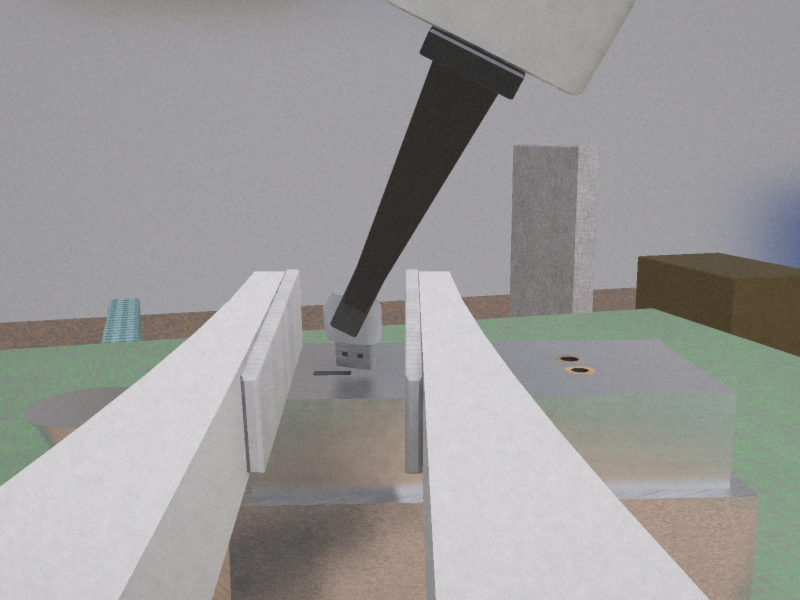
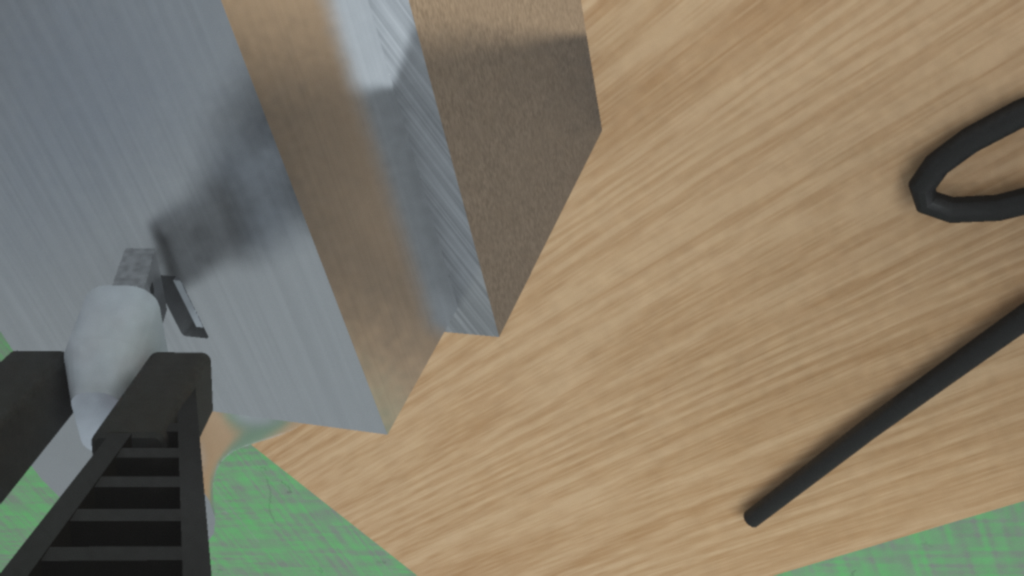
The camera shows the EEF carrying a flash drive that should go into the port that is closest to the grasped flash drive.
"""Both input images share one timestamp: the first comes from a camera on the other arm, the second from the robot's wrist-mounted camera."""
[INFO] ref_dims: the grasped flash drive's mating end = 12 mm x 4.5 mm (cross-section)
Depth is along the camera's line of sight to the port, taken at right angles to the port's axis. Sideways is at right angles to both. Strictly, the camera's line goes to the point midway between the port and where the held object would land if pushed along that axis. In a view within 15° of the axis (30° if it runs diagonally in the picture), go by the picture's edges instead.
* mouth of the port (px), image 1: (332, 373)
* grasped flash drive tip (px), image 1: (355, 364)
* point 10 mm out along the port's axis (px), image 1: (331, 344)
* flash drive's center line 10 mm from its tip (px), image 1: (353, 340)
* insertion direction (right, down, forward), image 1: [0.00, 0.98, 0.19]
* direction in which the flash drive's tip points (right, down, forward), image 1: [0.01, 0.84, 0.55]
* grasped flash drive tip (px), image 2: (146, 279)
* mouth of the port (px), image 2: (180, 307)
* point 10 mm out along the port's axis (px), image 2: (144, 351)
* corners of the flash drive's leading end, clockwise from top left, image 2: (124, 247), (156, 247), (167, 309), (137, 309)
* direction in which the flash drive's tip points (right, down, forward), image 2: [-0.06, -0.64, 0.77]
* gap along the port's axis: 3 mm
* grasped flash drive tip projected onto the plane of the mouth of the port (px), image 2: (156, 268)
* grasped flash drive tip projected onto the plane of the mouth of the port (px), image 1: (355, 372)
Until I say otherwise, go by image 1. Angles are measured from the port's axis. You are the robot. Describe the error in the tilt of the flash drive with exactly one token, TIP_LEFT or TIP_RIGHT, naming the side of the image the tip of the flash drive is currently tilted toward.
TIP_RIGHT
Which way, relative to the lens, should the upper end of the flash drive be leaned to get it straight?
Away from the lens
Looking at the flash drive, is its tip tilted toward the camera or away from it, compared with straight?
away
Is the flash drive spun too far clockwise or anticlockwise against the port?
clockwise
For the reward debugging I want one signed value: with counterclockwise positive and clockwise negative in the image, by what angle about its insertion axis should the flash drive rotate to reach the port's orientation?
15°
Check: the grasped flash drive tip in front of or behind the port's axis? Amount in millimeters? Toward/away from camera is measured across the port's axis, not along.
behind, 1 mm
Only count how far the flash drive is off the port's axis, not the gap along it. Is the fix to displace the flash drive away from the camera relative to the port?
No
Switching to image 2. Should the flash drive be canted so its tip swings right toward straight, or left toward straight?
Right
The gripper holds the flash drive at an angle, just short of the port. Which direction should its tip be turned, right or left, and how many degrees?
Right, 15 degrees
